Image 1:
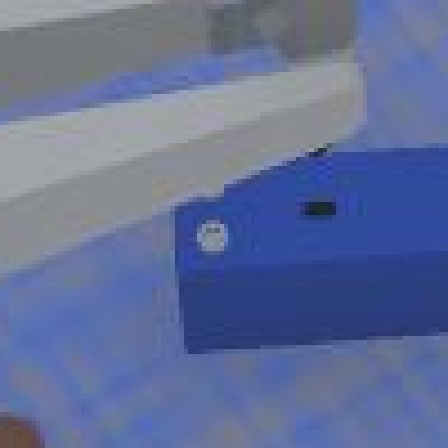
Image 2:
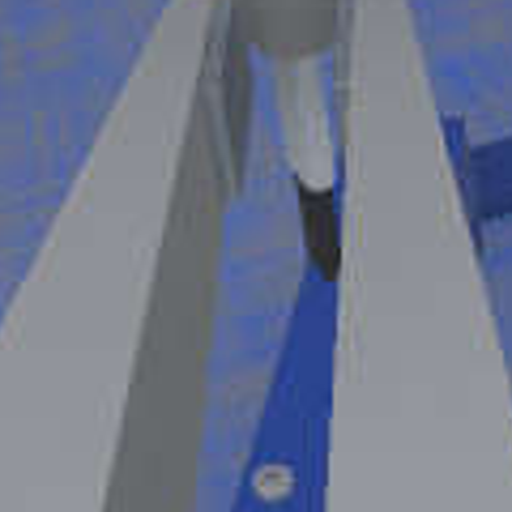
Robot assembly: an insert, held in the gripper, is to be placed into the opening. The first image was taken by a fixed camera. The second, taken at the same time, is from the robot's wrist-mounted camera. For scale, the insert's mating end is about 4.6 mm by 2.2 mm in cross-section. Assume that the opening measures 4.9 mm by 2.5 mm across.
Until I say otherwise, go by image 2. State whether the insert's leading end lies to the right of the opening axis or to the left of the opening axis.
Right
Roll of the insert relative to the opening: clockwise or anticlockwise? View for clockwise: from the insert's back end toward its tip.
Anticlockwise
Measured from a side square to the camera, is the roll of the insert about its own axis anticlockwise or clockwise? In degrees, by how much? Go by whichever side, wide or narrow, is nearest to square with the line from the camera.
Can't tell exactly from this view: somewhere between 4° clockwise and 30° anticlockwise. I'd look again from closer, or from another side.
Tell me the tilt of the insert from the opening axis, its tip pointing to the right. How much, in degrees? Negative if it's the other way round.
-4
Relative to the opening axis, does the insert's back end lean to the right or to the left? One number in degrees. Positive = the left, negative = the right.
-4
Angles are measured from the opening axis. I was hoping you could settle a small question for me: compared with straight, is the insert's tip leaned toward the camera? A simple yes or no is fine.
No
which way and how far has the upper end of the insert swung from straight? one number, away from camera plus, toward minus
-2°
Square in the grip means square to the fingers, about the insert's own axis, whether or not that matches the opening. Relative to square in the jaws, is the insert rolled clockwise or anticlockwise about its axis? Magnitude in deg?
Unclear from this view: somewhere between 11° anticlockwise and 45° anticlockwise. I'd look again from closer, or from another side.
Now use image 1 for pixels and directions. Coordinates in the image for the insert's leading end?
[322, 145]
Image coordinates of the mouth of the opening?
[319, 209]
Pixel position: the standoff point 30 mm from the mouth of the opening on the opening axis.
[314, 102]
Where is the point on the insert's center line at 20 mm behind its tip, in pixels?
[319, 80]
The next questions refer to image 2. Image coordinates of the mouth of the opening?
[345, 384]
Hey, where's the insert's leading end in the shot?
[326, 266]
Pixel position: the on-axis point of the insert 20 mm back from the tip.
[305, 133]
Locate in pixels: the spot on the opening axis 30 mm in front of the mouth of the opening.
[296, 211]
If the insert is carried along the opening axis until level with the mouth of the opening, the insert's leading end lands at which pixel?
[357, 380]
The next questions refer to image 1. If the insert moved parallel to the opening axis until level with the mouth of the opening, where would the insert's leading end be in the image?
[325, 217]
